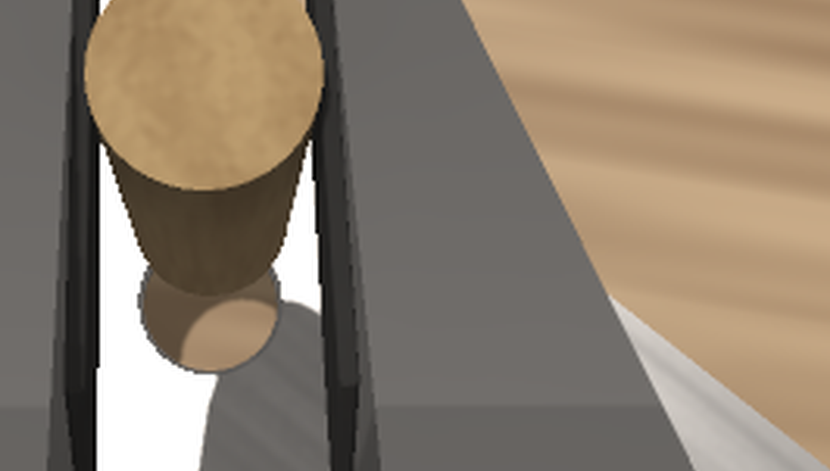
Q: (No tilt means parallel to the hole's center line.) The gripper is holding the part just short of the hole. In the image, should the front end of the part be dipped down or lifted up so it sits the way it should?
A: down
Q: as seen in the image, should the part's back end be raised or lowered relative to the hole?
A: it should be raised.
